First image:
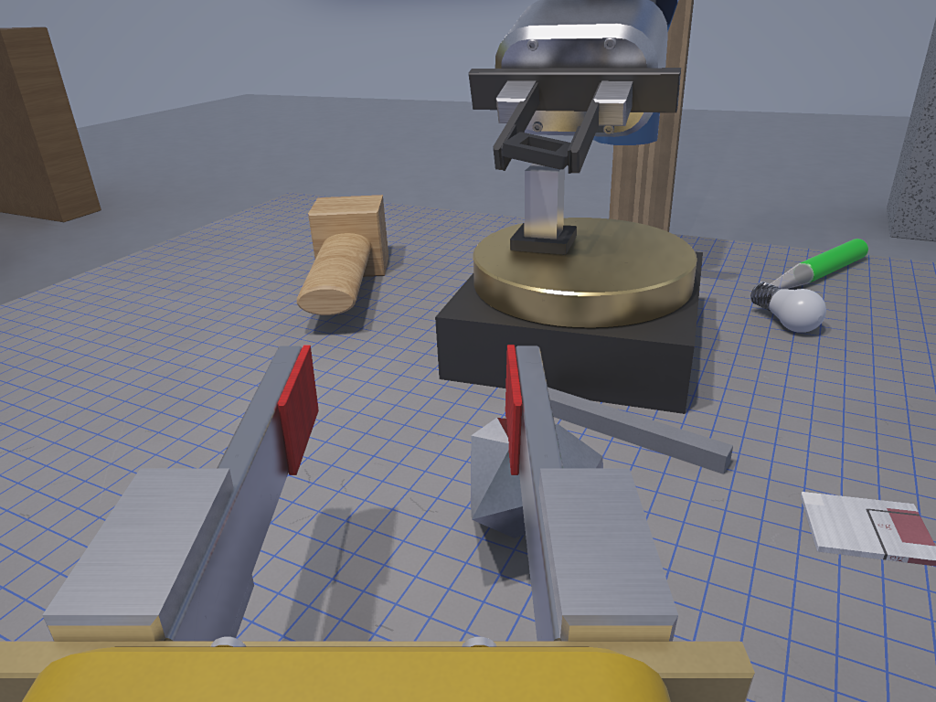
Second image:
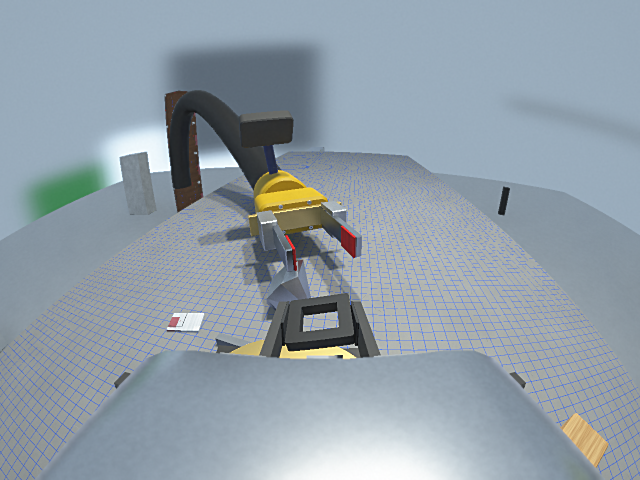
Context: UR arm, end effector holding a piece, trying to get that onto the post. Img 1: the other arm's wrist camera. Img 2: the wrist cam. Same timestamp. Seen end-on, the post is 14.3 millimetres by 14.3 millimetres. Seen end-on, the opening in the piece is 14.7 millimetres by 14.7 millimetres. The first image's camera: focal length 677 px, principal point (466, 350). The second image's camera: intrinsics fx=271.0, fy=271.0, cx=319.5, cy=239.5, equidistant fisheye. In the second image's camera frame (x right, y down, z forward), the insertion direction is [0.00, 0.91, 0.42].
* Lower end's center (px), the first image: (539, 156)
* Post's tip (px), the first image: (545, 167)
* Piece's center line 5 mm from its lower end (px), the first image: (541, 143)
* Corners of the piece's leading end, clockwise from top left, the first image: (500, 156), (518, 143), (576, 156), (563, 170)
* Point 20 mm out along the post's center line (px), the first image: (545, 118)
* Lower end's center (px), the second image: (321, 325)
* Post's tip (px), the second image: (325, 369)
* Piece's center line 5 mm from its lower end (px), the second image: (318, 316)
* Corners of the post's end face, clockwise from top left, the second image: (306, 355), (342, 355), (345, 384), (305, 384)
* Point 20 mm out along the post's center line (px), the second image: (325, 332)
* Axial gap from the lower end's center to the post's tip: 8.1 mm
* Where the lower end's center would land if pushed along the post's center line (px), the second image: (321, 339)
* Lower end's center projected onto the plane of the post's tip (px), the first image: (539, 176)
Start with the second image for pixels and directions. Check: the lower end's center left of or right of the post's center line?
Left
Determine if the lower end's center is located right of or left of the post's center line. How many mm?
1.8 mm left
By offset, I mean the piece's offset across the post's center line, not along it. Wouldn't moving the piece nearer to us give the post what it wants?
Yes
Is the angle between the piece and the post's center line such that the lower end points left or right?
Right
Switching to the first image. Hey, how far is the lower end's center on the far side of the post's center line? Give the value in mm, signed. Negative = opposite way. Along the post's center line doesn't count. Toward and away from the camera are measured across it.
-15.9
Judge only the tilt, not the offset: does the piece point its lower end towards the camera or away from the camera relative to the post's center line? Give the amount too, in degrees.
2° away
